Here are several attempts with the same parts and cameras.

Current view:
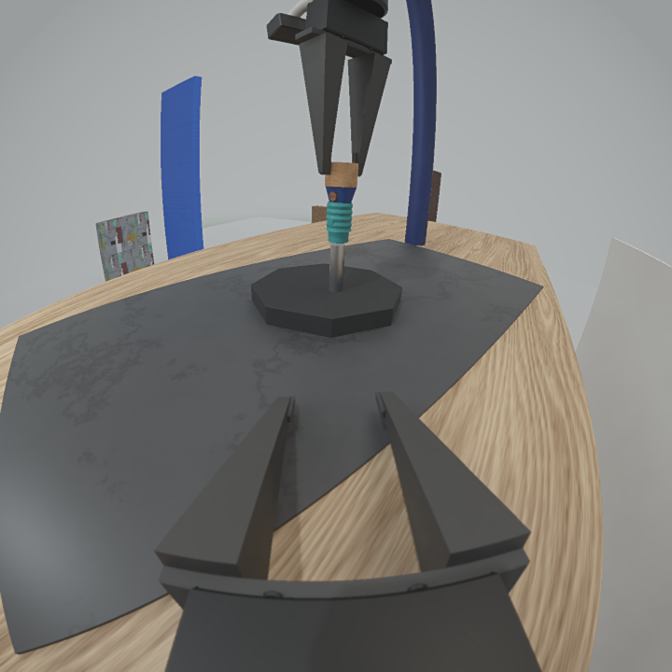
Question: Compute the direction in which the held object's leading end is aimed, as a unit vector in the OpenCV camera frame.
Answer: [-0.05, 0.87, 0.49]

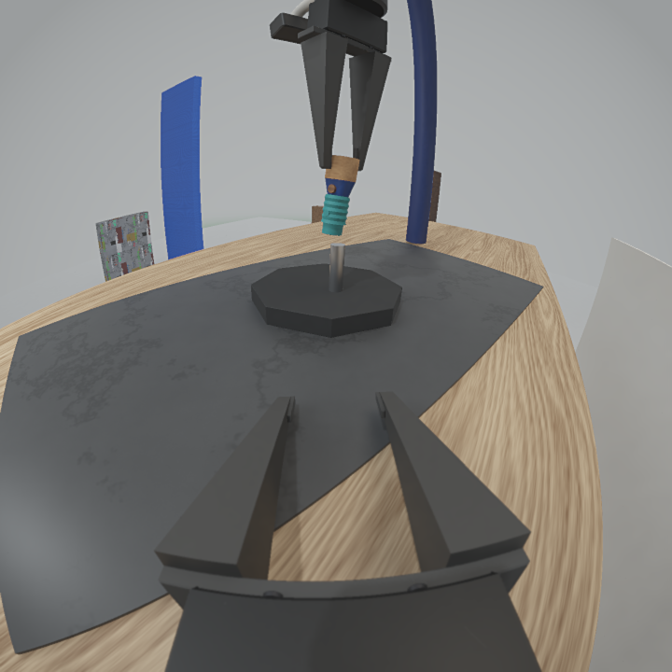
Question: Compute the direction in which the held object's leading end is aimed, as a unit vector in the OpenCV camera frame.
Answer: [-0.15, 0.88, 0.44]

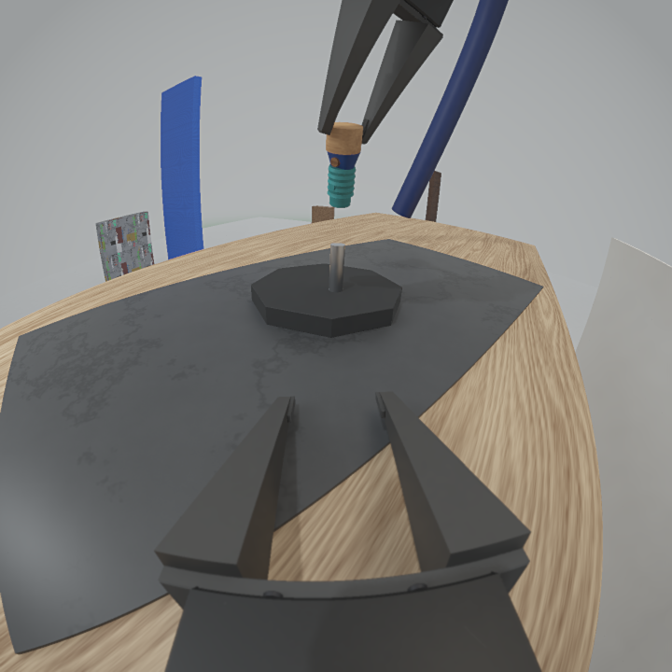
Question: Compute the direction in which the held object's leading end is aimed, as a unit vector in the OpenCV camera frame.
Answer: [-0.05, 0.64, 0.76]

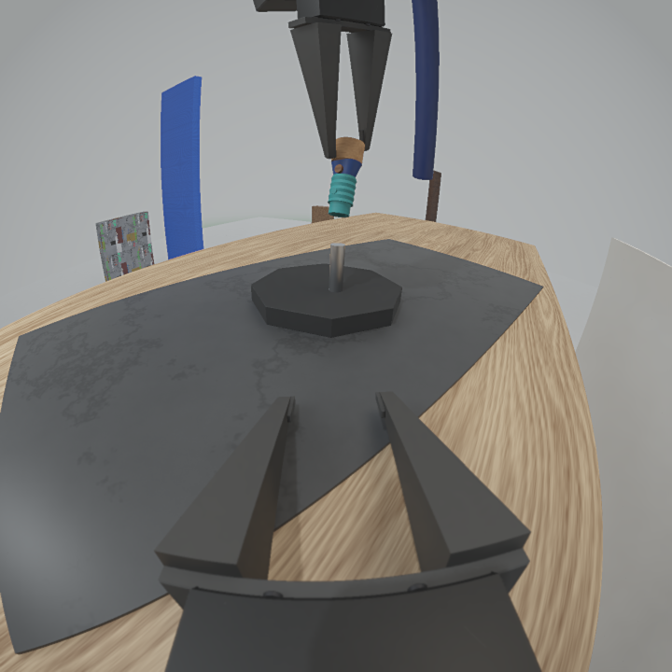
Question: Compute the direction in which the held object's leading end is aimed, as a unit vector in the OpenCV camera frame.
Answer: [-0.14, 0.98, 0.16]

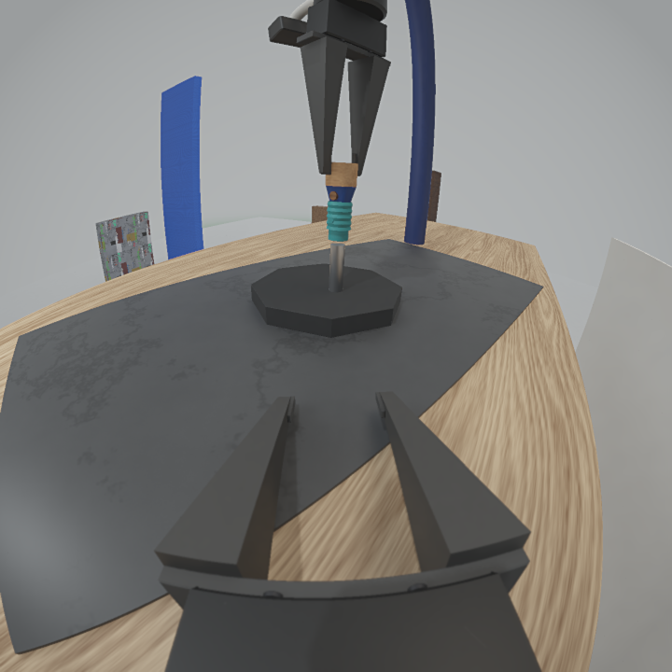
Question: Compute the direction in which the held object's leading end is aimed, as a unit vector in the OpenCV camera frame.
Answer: [-0.05, 0.87, 0.49]

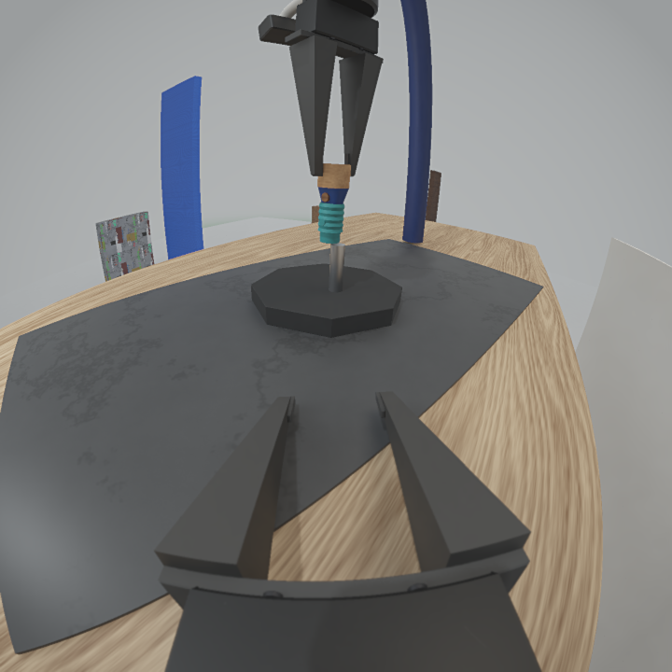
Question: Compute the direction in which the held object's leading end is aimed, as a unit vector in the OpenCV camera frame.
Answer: [-0.07, 0.86, 0.51]

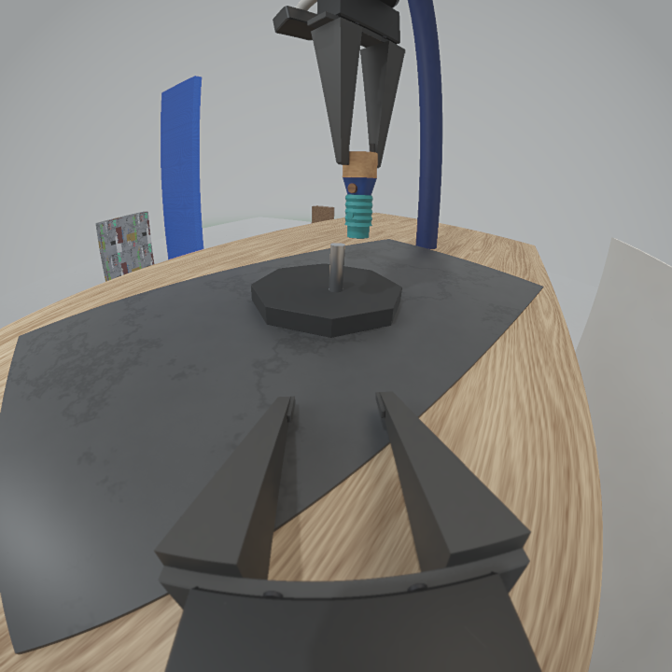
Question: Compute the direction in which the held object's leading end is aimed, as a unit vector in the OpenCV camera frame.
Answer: [-0.01, 0.89, 0.45]

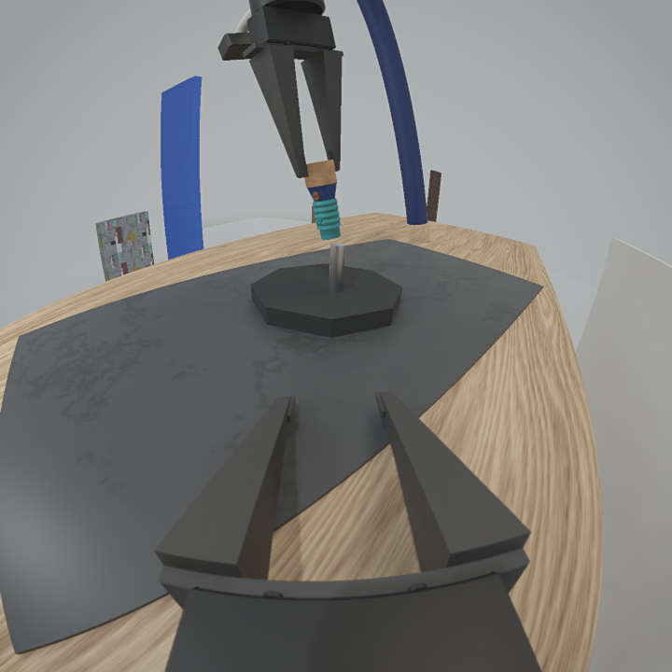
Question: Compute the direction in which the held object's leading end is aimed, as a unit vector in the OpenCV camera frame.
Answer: [0.16, 0.85, 0.50]
